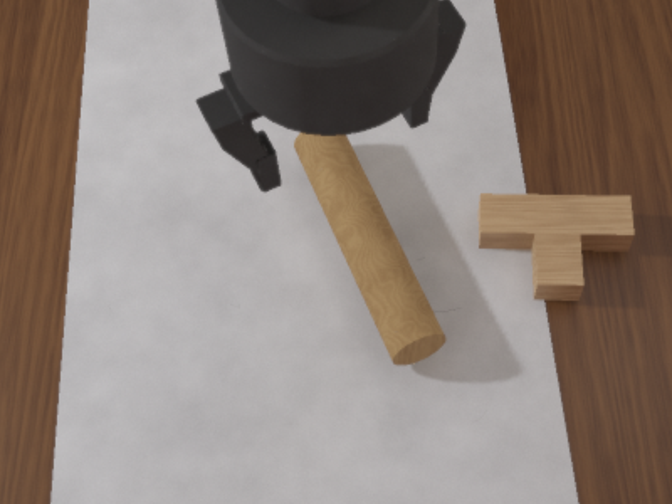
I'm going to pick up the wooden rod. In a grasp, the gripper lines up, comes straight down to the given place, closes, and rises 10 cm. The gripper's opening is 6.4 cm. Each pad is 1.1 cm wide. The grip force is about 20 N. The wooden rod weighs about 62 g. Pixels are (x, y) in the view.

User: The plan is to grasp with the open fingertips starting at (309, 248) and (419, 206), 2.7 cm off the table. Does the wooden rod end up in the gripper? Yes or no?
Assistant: No
